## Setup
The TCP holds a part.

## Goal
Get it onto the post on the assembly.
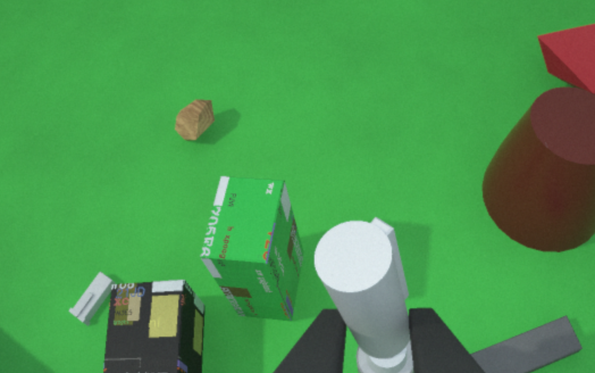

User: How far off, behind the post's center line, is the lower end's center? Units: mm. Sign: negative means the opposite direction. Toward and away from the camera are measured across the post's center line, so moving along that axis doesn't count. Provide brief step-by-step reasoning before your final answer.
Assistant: Lower end at (383, 331), post at (387, 343)
Gap along the axis ≈ 8.2 mm
Pushed straight on, it lands at (383, 339)
Its miss has a component of 3.9 px away from the viewer
Scale that way ≈ 3.18 px/mm
Offset = 3.9 / 3.18 = 1.2 mm
Answer: +1.2

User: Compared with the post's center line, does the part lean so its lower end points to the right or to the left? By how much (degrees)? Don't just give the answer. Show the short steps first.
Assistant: Lower end at (383, 331)
50 mm back along its center line: (354, 258)
If it were straight, that would be at (384, 259)
The difference has a component of 30.6 px to the left
At about 4.75 px/mm, that's 30.6 / 4.75 = 6.4 mm
Its back end leans asin(6.4 / 50) = 7° that way, so its lower end points to the right
Answer: Right, 7 degrees

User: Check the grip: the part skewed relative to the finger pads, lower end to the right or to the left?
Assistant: Right

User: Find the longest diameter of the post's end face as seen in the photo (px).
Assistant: 13 px

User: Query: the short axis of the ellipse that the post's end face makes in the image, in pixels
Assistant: 13 px

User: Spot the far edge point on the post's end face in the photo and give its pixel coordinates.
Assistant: (387, 337)

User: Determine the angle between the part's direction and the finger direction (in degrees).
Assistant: 43 degrees
